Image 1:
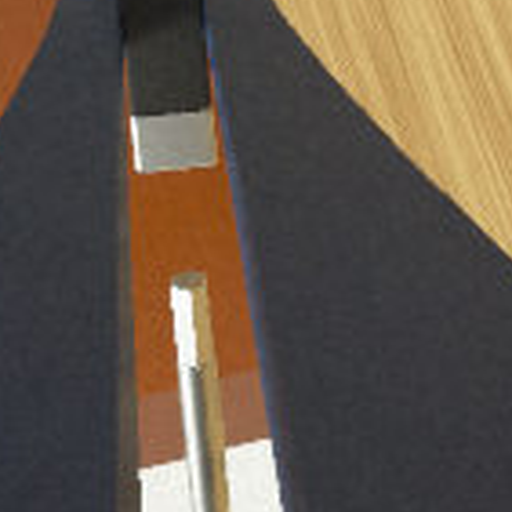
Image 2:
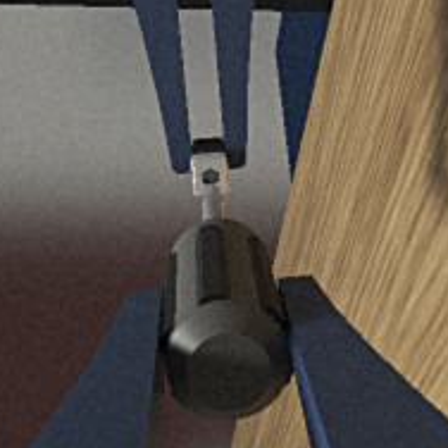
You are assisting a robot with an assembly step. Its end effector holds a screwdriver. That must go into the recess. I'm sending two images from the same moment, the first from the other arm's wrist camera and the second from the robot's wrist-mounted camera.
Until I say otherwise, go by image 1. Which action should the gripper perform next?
It's lined up and straight, so guide it straight in.
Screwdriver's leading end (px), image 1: (188, 279)
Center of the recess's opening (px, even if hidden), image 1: (175, 152)
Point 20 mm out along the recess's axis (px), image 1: (191, 313)
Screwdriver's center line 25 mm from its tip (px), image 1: (207, 468)
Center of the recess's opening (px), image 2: (210, 177)
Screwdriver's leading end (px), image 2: (212, 192)
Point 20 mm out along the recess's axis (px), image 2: (212, 197)
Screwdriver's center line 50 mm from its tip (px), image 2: (218, 258)
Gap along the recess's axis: 15.6 mm
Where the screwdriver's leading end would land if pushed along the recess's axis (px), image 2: (210, 177)
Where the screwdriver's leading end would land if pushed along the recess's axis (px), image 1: (175, 152)
